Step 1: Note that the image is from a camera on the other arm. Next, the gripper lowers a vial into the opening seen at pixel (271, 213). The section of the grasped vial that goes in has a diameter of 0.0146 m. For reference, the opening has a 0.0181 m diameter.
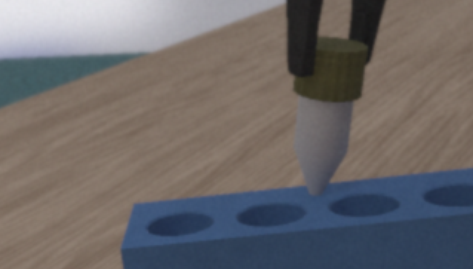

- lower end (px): (315, 193)
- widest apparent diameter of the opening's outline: 68 px
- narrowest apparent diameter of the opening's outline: 23 px
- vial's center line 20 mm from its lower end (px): (323, 124)
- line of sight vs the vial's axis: 68 degrees
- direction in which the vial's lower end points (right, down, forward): [-0.05, 0.94, 0.33]
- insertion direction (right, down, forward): [0.13, 0.96, 0.25]
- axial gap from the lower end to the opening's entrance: 0.5 mm
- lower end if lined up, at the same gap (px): (271, 212)
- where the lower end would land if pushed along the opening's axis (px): (315, 194)
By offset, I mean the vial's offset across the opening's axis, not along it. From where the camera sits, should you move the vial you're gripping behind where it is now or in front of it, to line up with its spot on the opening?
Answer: In front
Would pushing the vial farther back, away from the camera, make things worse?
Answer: Yes
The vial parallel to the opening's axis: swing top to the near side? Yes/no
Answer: no
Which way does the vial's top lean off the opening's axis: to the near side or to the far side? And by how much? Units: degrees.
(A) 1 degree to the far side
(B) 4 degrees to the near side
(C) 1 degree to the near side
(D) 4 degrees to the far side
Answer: B
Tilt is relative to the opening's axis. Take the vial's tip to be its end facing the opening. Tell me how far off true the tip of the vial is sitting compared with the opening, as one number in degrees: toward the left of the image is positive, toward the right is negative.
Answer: 11°
